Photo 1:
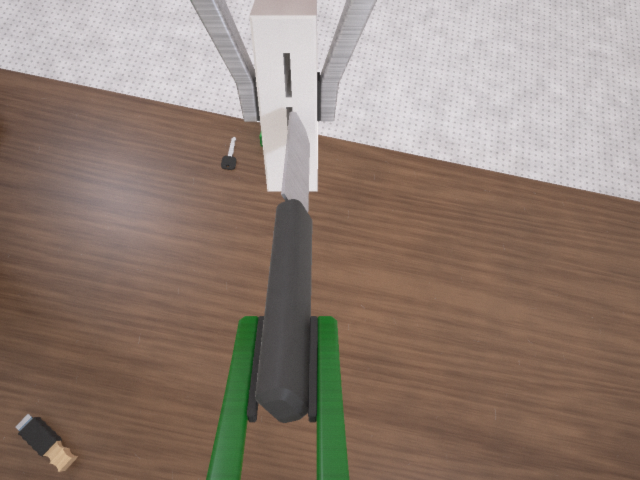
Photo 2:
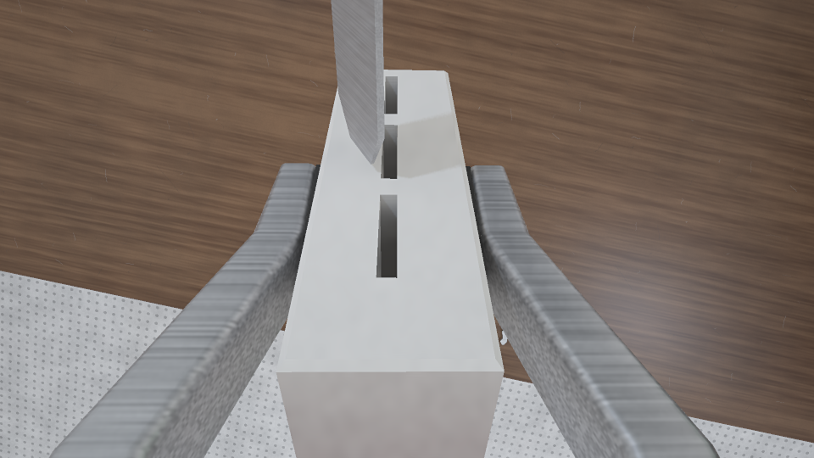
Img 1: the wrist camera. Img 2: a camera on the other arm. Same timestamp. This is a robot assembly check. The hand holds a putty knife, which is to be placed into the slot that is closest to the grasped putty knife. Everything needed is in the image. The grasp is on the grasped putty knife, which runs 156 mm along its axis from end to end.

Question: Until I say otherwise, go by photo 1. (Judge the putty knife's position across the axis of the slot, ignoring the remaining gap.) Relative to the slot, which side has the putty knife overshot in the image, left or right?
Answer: Right
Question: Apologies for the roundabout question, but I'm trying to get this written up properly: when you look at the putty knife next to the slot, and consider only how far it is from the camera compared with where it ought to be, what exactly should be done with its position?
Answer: Move it farther from the camera
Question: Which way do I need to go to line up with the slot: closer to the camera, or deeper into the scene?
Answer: Deeper into the scene.
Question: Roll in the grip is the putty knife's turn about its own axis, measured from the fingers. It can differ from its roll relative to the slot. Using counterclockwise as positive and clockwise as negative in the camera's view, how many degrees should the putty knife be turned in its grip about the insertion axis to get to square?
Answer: -25°
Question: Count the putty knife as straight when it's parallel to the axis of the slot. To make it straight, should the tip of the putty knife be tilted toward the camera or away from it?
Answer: The tip should be tilted 2° toward the camera.
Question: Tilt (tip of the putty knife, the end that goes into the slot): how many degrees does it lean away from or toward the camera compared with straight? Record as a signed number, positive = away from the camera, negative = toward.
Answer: 2°
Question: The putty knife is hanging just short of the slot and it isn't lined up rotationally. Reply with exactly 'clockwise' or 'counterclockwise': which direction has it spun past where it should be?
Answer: counterclockwise
